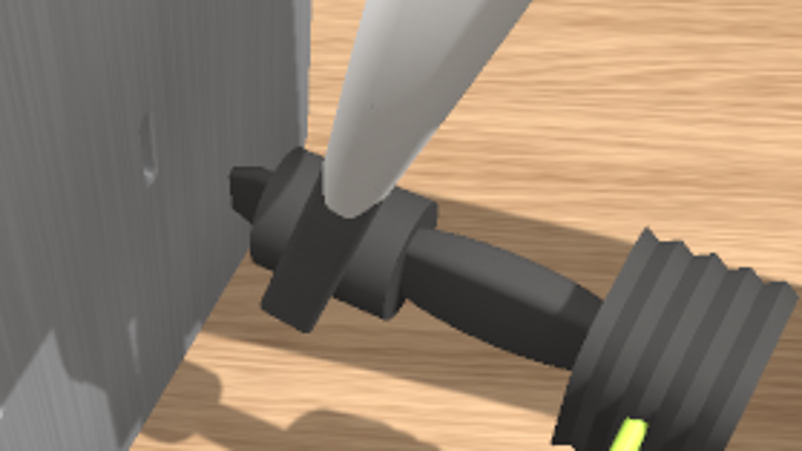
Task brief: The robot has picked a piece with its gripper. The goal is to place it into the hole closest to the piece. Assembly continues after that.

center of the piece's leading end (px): (233, 188)
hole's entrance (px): (149, 149)
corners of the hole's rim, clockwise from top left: (150, 108), (157, 173), (147, 187), (140, 124)
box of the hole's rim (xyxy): [140, 108, 157, 187]
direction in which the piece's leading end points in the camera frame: [-0.86, -0.42, 0.29]
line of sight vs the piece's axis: 71.3°
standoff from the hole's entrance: 16.1 mm
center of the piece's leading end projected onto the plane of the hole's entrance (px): (150, 158)
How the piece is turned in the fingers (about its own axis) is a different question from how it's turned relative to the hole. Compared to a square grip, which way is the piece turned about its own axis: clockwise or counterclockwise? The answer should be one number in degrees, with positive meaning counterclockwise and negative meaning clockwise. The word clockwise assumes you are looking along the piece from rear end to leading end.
3.9
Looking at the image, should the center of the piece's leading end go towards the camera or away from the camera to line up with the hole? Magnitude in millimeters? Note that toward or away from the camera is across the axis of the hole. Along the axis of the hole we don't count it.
2.2 mm towards
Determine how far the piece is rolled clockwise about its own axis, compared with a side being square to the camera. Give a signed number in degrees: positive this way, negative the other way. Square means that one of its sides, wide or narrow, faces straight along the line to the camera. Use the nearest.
31.0
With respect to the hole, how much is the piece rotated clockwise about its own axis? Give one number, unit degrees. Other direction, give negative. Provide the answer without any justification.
-3.9
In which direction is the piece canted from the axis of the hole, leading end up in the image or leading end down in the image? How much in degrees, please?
2.5° up
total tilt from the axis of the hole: 3.0°
